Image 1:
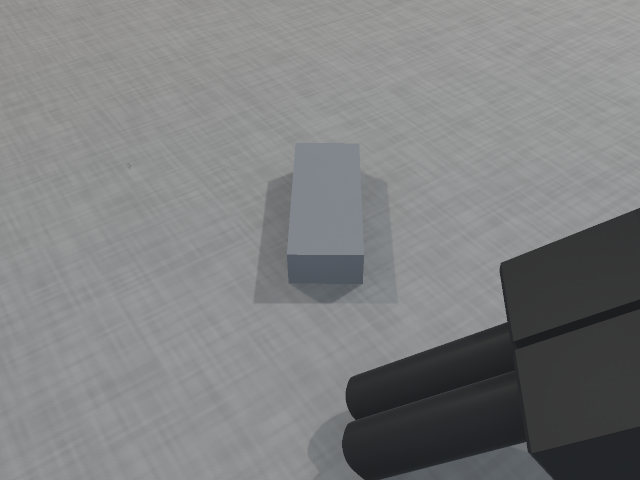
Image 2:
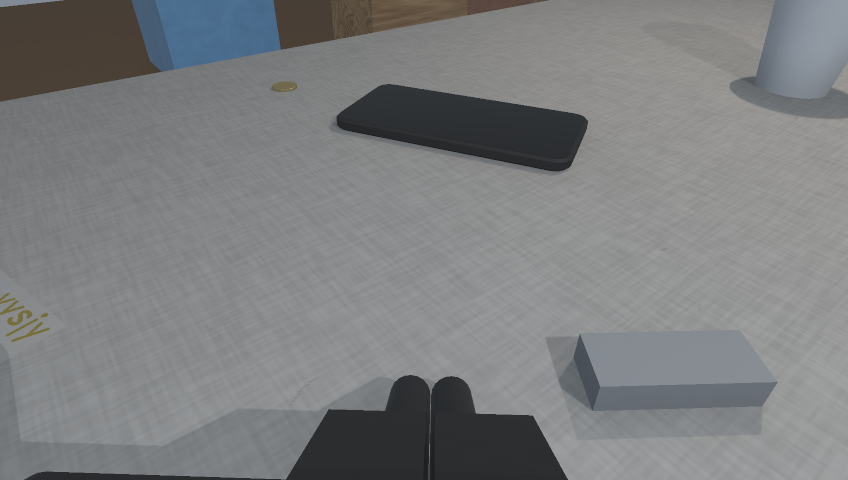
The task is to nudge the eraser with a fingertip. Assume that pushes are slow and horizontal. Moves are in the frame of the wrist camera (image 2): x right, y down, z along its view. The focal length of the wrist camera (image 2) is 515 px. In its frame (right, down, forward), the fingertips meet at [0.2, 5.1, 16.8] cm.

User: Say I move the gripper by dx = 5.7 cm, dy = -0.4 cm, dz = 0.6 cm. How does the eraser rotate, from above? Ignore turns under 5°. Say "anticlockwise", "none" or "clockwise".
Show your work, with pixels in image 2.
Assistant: The push goes from [430, 397] to [597, 380].
In image 2, it goes mostly right.
The center of mass is at [668, 368].
The push's line passes through the center of mass.
Pushing right, through the center of mass, slides it with almost no turn.
Answer: none

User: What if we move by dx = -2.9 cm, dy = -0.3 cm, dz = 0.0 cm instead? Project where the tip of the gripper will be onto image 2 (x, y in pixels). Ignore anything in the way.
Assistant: [340, 388]

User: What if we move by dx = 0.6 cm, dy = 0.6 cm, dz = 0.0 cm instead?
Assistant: [448, 414]

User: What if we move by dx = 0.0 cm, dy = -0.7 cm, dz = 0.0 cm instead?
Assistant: [430, 376]

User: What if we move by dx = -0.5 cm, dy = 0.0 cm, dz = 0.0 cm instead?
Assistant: [416, 397]
